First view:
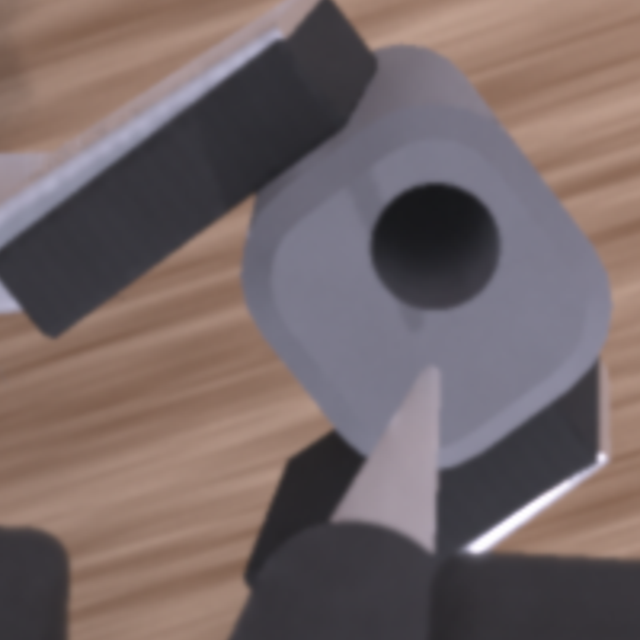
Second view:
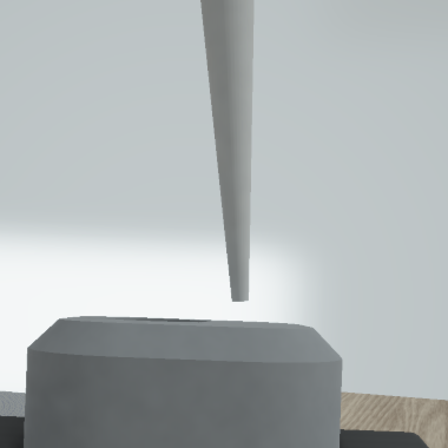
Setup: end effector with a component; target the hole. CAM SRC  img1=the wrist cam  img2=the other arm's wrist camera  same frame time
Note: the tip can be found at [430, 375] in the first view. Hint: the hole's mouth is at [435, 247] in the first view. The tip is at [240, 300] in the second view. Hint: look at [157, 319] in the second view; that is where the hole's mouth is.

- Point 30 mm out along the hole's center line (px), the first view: [467, 349]
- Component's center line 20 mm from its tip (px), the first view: [406, 456]
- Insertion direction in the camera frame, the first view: [0.00, -0.19, 0.98]
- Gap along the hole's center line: 1.9 mm
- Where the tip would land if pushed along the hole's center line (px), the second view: [239, 324]
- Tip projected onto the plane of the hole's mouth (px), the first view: [429, 368]
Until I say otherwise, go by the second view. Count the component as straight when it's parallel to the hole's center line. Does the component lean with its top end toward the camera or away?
toward
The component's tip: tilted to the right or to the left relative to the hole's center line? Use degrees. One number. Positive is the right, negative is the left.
+5
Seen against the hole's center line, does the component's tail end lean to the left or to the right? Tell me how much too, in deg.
Left, 5 deg
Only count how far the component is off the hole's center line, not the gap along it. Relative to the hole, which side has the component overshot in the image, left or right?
Right
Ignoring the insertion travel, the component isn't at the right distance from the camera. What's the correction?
Move it farther from the camera.
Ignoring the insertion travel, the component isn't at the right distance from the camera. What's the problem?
It's too close to the camera.
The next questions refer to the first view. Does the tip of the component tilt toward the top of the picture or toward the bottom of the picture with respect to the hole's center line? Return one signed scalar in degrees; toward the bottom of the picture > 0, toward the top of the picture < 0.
0
